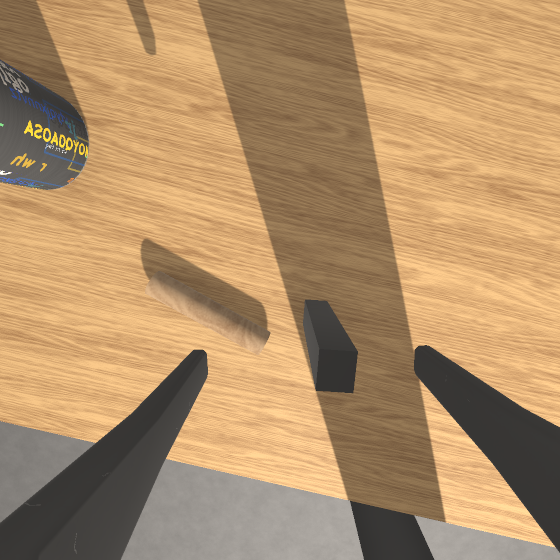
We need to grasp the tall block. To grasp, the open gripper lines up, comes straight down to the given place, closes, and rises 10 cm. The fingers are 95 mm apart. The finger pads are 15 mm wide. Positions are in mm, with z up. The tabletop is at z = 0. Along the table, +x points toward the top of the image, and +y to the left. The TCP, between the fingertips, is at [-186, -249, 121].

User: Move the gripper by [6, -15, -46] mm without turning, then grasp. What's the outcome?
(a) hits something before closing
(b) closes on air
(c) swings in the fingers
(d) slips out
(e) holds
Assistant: e

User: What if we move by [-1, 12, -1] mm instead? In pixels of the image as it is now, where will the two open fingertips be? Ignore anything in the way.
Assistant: [181, 364] and [386, 360]

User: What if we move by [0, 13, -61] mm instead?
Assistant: [211, 324] and [356, 321]

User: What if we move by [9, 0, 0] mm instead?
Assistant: [206, 343] and [415, 339]

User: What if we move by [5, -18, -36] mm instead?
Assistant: [254, 329] and [420, 326]

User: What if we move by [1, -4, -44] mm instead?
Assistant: [231, 331] and [390, 328]

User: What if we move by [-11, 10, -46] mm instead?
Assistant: [209, 349] and [365, 346]

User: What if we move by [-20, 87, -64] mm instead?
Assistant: [104, 351] and [243, 348]
